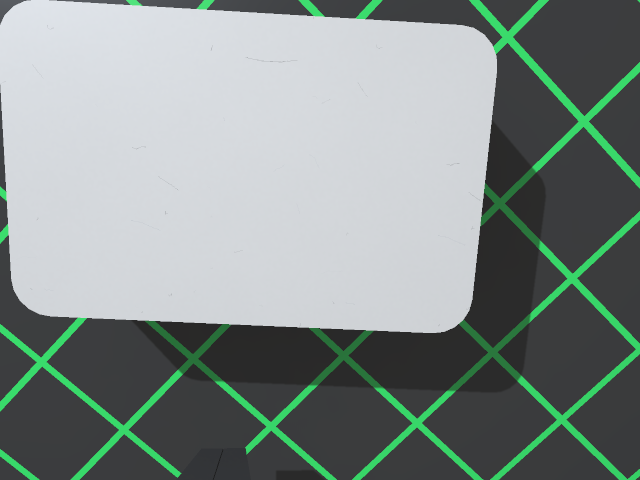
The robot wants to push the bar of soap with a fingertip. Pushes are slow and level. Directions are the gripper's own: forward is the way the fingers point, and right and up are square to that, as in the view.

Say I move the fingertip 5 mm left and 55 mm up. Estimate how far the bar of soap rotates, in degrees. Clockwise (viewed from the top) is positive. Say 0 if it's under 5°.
15
